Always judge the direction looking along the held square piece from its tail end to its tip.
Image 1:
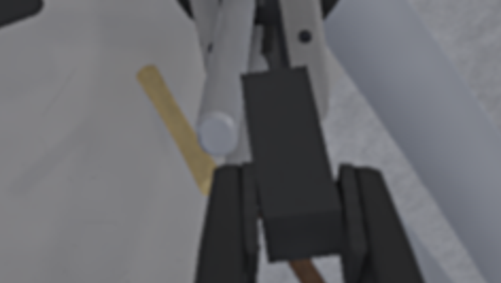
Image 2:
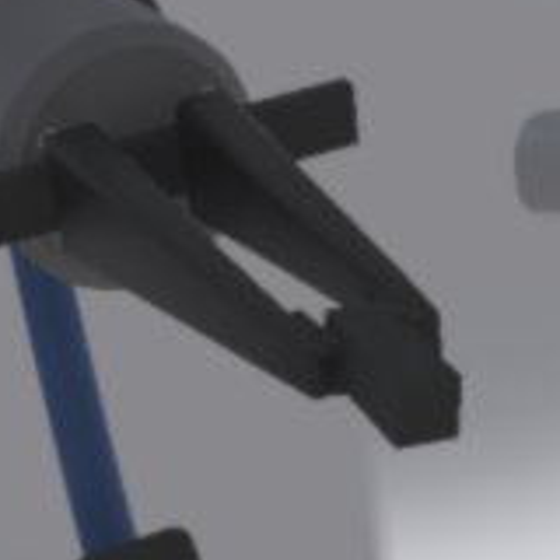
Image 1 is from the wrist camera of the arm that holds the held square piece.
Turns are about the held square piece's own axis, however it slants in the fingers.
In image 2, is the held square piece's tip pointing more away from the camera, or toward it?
Toward
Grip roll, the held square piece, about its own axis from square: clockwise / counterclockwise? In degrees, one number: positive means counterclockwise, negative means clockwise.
7
